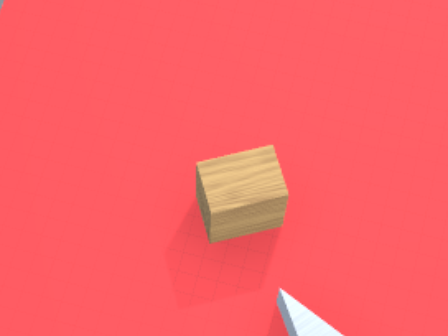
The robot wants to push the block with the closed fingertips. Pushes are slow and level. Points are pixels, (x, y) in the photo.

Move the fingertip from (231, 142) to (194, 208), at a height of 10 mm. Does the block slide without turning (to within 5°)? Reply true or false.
false
